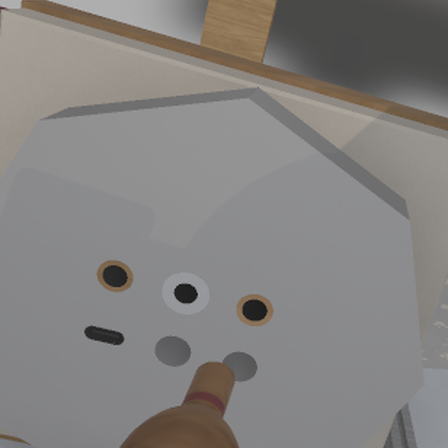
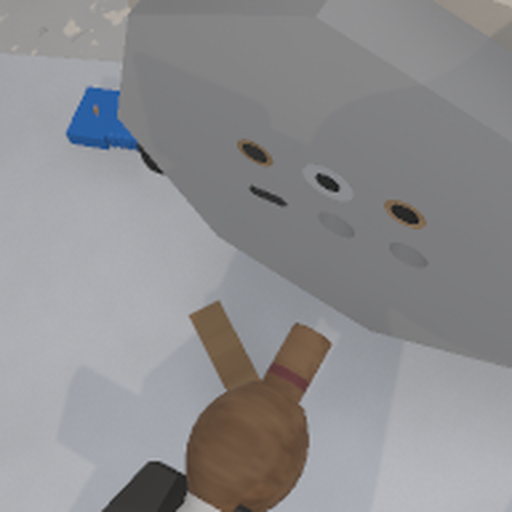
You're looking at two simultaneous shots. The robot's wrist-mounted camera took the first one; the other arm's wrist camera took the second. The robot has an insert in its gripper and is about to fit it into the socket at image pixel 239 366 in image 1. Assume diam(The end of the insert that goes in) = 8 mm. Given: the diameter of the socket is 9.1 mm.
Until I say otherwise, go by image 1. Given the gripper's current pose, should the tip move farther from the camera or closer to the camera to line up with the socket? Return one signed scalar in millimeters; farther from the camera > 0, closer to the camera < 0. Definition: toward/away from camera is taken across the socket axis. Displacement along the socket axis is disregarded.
18.9

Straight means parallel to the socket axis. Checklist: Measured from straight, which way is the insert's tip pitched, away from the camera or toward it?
The tip is pitched 7° toward the camera.

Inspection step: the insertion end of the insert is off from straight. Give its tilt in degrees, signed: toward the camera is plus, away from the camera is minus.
7°
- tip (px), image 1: (215, 376)
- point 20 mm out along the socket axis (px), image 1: (223, 420)
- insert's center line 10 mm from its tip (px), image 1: (201, 414)
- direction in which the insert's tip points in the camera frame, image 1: [0.04, -0.42, 0.91]
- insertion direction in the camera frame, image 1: [-0.02, -0.33, 0.94]
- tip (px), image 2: (313, 333)
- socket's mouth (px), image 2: (408, 255)
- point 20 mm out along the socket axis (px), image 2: (364, 334)
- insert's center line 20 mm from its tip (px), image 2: (259, 429)
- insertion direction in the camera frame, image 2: [0.45, -0.79, 0.42]
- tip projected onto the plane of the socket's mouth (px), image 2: (388, 203)
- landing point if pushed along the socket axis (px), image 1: (242, 300)

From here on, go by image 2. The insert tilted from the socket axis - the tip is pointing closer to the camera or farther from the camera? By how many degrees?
7° closer

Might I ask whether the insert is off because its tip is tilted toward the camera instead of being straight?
Yes
